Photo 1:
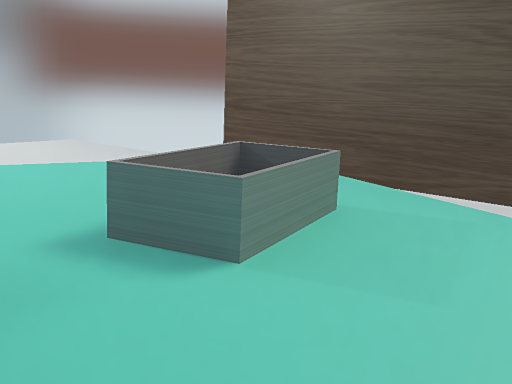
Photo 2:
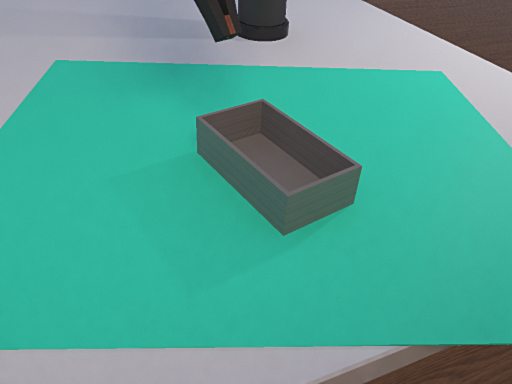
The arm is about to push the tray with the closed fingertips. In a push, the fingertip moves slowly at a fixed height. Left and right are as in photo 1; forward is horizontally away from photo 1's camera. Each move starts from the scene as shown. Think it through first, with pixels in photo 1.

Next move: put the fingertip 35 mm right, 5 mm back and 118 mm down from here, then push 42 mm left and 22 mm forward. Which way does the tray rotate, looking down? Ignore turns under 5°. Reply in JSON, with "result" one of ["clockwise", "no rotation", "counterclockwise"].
Center of mass: (238, 197)
Path: (338, 226) to (257, 213)
Looking along the push, its line passes 11 mm left of the center of mass.
Pushing on the left turns it clockwise.
Answer: {"result": "clockwise"}

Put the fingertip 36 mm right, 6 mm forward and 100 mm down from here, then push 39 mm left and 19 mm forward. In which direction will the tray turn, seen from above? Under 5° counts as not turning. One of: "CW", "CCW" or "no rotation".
Center of mass: (238, 197)
Path: (339, 189) to (266, 180)
Looking along the push, its line passes 2 mm left of the center of mass.
That leaves almost no lever to turn it.
Answer: no rotation

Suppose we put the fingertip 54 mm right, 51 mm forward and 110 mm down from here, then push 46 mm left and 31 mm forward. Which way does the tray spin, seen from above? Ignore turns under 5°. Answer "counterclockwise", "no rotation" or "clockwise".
Center of mass: (238, 197)
Path: (356, 193) to (280, 181)
Looking along the push, its line passes 54 mm right of the center of mass.
Pushing on the right turns it counterclockwise.
Answer: counterclockwise

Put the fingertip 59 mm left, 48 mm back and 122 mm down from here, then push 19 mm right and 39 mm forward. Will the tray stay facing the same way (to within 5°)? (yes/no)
Center of mass: (238, 197)
Path: (142, 250) to (194, 229)
Looking along the push, its line passes 1 mm right of the center of mass.
That leaves almost no lever to turn it.
Answer: yes

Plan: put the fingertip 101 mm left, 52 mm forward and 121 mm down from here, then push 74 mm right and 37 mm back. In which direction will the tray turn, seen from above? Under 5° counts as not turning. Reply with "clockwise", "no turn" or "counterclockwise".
Center of mass: (238, 197)
Path: (106, 199) to (222, 218)
Looking along the push, its line passes 22 mm right of the center of mass.
Pushing on the right turns it counterclockwise.
Answer: counterclockwise
